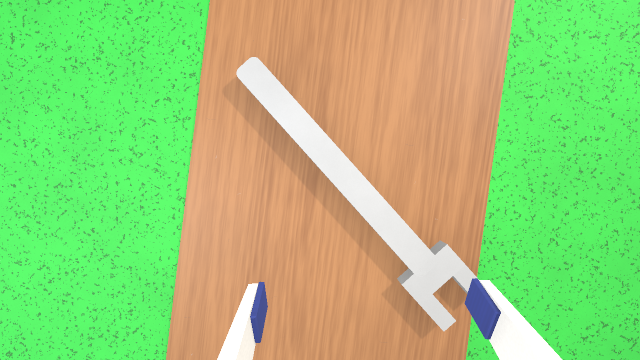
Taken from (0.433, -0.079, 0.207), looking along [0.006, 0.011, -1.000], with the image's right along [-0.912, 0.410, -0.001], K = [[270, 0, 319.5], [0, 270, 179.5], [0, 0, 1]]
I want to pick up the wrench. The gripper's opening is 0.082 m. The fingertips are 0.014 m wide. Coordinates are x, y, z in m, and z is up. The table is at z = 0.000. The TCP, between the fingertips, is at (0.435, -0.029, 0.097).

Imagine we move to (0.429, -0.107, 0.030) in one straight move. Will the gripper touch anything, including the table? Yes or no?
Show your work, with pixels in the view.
Path of the gripper's tip: (366, 292) to (309, 134)
Height above the table: 0.097 m to 0.030 m
Nothing is in the way.
Answer: No

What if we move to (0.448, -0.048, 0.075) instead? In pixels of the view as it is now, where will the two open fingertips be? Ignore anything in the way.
(235, 247) and (402, 244)

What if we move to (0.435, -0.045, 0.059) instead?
(268, 236) and (417, 234)
